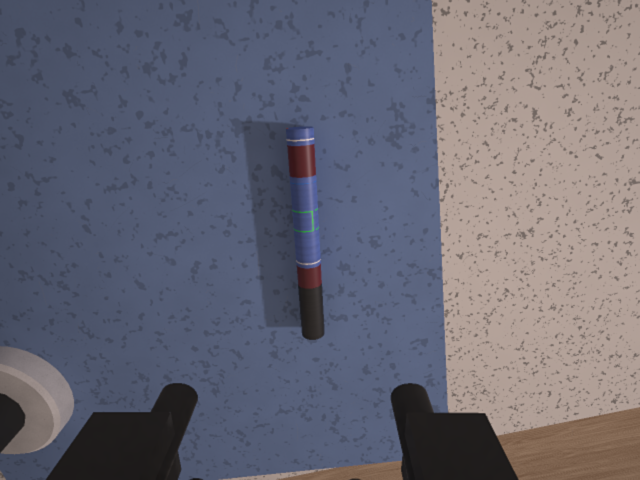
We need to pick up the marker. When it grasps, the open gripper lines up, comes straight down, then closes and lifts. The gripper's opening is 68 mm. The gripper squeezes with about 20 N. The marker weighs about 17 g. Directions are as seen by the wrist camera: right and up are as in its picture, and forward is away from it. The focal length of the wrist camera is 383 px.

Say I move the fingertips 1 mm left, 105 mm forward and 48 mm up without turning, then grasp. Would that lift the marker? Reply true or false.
false

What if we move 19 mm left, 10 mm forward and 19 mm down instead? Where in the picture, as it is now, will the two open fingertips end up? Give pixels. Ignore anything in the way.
(156, 434) and (335, 435)

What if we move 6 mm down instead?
(198, 412) and (390, 413)

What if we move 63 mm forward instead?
(236, 346) and (368, 346)
